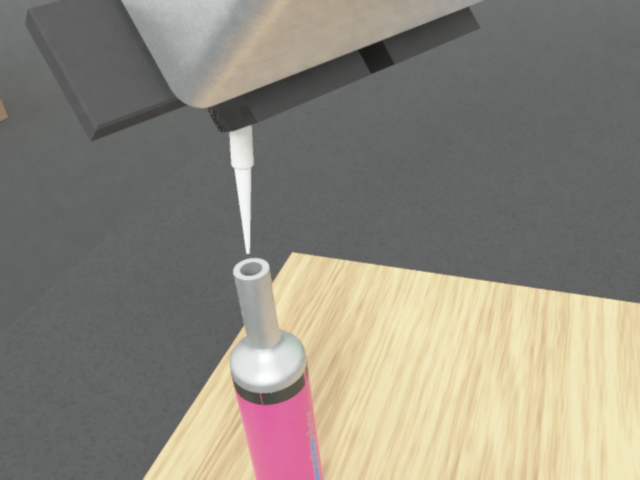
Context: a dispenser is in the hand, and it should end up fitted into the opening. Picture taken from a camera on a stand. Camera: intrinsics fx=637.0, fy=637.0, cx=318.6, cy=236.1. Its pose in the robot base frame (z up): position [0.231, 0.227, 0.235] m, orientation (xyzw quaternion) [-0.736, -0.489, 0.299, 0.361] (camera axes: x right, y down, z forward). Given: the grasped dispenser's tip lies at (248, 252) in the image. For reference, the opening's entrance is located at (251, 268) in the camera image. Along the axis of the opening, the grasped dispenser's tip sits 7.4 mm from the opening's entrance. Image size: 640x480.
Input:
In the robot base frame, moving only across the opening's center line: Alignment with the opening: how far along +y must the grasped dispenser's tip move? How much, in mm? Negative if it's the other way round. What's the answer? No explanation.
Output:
0.2
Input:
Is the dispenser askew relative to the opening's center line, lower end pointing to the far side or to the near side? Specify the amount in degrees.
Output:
near side, 4 degrees
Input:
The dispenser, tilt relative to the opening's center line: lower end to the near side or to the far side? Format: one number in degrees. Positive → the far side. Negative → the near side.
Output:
-4
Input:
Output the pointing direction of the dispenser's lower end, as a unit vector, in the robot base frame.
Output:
[0.05, -0.11, -0.99]
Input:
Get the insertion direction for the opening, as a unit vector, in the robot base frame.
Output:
[0.00, 0.00, -1.00]
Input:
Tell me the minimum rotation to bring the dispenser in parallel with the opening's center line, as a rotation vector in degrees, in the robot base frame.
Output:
[6, 3, 0]
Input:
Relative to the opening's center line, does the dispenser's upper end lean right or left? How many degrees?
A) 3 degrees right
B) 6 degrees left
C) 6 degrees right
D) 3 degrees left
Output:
C
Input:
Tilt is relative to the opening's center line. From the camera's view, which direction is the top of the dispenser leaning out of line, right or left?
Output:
Right
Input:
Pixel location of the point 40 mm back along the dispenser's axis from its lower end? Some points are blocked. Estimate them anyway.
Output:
(241, 141)
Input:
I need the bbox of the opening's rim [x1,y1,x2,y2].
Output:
[239, 262, 262, 276]
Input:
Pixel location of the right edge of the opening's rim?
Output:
(262, 266)
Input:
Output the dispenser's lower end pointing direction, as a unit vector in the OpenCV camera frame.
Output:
[0.00, 0.87, 0.49]
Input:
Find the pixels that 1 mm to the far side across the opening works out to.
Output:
1.7
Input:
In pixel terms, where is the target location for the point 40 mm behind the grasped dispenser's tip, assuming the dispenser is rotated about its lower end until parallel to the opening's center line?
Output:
(228, 146)
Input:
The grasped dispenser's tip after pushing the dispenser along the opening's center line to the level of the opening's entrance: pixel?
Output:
(251, 270)
